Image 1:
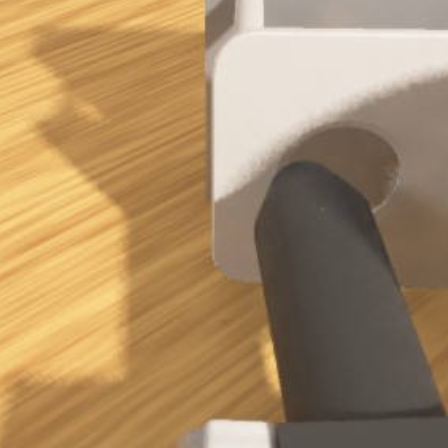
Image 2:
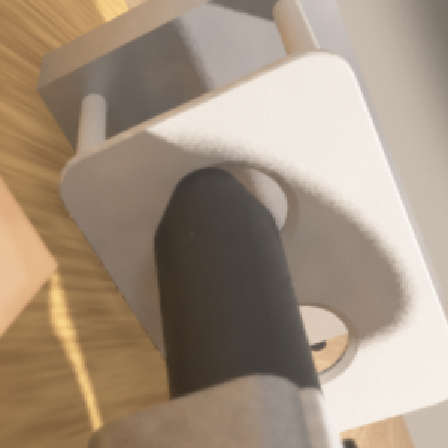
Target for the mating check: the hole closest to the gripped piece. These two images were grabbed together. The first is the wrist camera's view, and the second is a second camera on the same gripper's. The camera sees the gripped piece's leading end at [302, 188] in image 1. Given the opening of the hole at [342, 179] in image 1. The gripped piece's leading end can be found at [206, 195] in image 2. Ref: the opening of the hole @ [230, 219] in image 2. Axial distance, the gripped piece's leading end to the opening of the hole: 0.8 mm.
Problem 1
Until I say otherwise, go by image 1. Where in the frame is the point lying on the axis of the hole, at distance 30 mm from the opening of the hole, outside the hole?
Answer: [358, 295]

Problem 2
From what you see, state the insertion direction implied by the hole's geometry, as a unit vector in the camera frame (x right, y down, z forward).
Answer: [0.07, -0.62, 0.78]

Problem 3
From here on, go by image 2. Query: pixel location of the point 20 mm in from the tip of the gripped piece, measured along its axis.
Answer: [222, 277]

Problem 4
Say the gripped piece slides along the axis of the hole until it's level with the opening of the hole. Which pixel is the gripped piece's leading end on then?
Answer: [206, 193]

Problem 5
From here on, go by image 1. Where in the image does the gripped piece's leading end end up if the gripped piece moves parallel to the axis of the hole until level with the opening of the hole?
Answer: [302, 185]

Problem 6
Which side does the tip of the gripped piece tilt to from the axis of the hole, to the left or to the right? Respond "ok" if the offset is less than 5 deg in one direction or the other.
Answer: Left
